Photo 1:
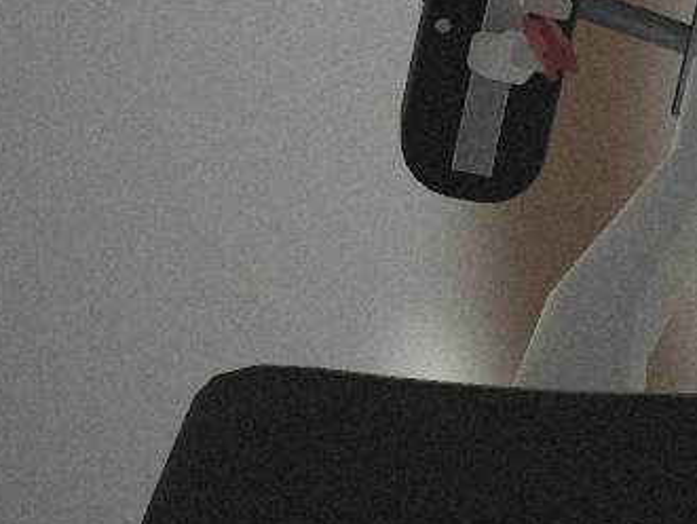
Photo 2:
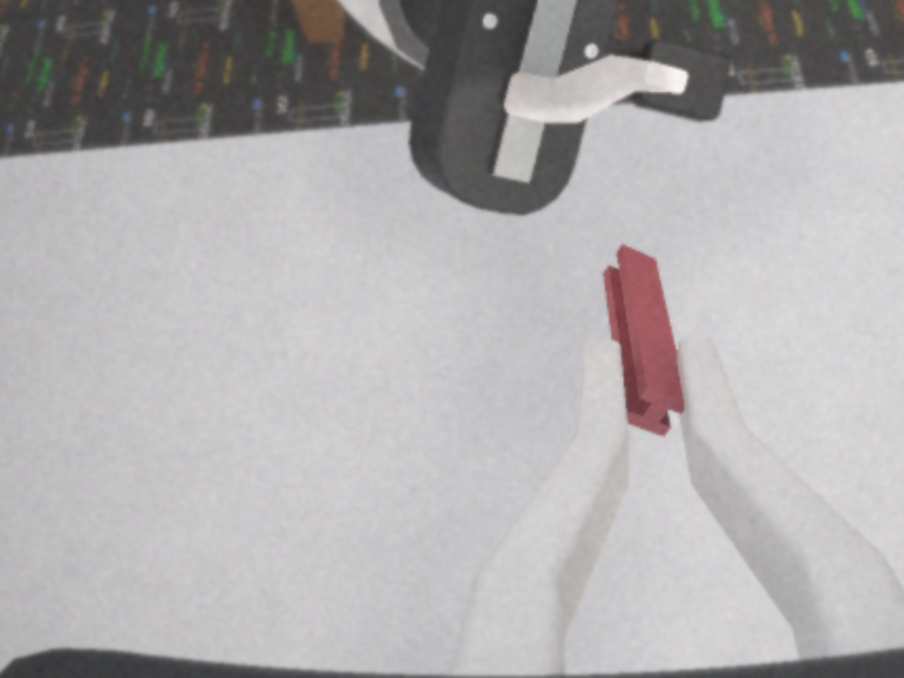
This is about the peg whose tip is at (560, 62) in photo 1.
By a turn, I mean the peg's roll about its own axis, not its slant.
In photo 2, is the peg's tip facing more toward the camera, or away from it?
away
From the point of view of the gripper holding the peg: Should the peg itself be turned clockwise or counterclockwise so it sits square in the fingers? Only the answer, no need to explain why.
counterclockwise
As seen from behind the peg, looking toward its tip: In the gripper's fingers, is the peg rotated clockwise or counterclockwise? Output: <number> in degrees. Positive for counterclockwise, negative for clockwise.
-29
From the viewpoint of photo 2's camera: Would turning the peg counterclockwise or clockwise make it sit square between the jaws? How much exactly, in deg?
counterclockwise, 29 degrees
